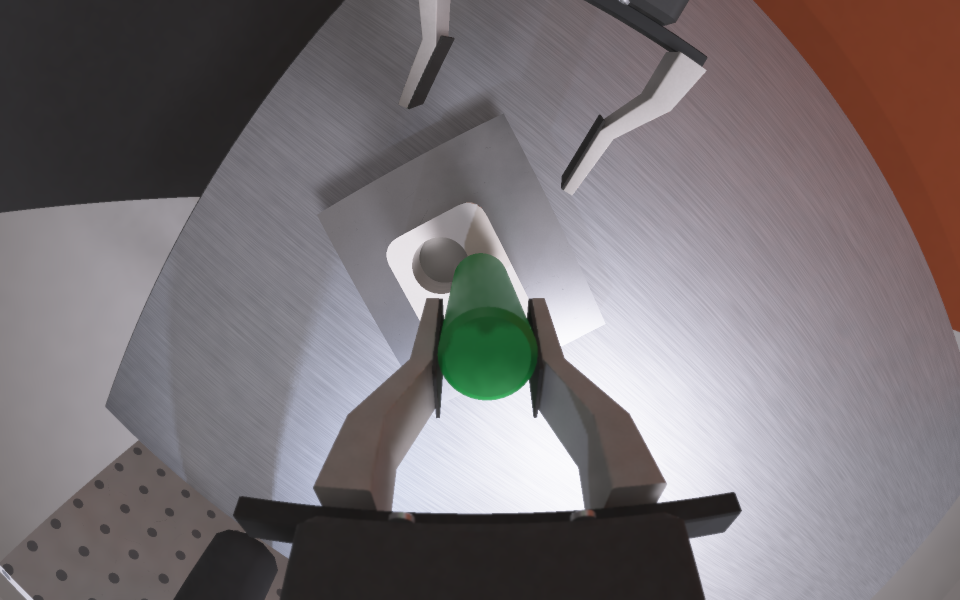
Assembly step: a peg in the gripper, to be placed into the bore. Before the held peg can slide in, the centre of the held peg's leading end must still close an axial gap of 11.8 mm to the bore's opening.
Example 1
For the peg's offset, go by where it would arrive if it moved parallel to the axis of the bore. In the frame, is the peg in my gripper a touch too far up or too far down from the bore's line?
down
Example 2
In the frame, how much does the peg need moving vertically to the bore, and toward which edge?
5 mm, toward the top edge
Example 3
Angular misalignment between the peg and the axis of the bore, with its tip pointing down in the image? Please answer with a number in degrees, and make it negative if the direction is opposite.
-0.9
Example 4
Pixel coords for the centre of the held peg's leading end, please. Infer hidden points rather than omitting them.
x=480, y=279
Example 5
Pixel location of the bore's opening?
x=440, y=265
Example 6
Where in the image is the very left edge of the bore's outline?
x=412, y=266
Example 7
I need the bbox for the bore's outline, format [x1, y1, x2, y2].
[412, 237, 469, 293]
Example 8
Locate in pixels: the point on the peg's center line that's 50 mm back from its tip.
x=483, y=304
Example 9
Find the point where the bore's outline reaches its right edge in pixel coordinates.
x=469, y=265
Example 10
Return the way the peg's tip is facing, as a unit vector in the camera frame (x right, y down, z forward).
[-0.01, -0.24, 0.97]
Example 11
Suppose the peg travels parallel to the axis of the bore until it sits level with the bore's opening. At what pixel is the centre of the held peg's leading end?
x=480, y=275
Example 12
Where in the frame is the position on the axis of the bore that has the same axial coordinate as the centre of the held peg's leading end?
x=438, y=269
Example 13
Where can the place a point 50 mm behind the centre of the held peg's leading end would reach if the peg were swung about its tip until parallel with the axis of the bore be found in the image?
x=482, y=302
